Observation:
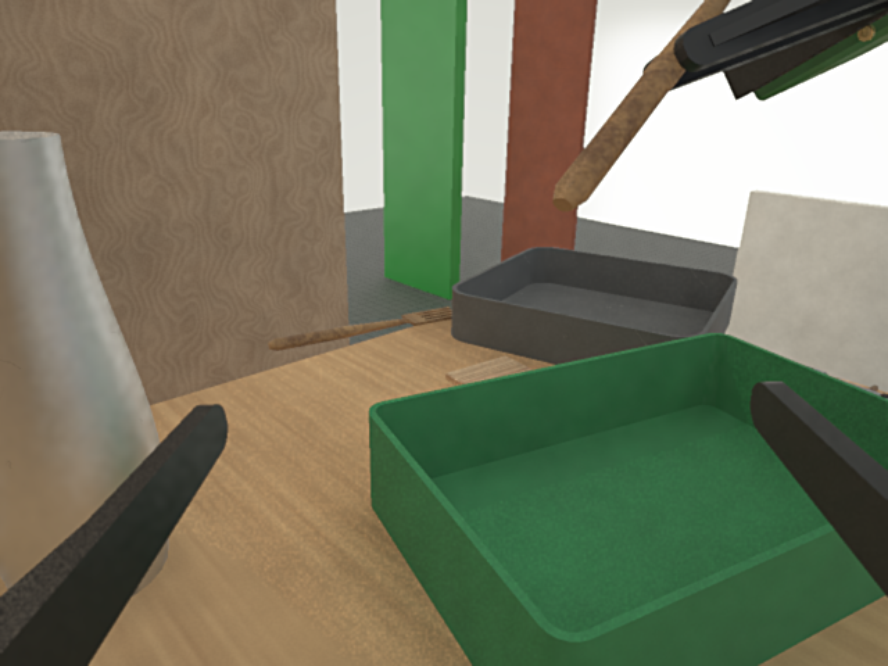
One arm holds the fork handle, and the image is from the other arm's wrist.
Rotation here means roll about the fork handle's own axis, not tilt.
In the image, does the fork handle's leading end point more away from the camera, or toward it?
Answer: Toward
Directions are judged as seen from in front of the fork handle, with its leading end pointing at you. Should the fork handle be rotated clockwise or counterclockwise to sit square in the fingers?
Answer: Counterclockwise
